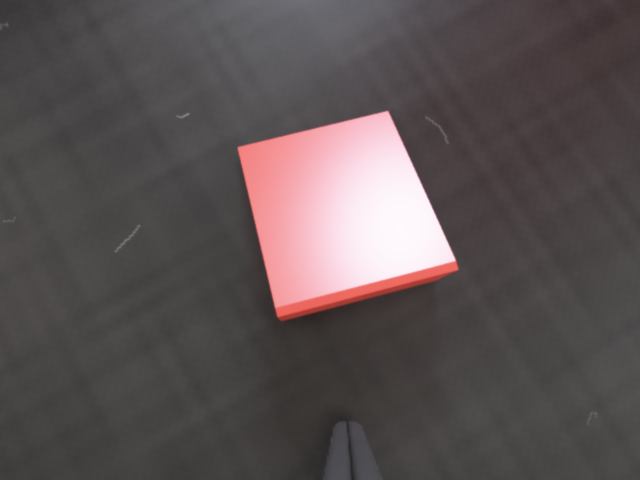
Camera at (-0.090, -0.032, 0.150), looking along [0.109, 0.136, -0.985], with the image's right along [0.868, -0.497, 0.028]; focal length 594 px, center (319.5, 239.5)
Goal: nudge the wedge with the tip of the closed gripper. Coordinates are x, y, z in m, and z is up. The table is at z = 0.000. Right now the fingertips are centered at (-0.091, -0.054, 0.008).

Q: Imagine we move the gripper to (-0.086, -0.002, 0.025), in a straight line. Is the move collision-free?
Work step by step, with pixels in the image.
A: Path of the gripper's tip: (346, 430) to (252, 213)
Height above the table: 0.008 m to 0.025 m
After 0.028 m, a finger hits the wedge at (292, 313).
Answer: No.

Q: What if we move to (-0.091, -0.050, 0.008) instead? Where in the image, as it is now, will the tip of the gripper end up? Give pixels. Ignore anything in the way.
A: (337, 414)
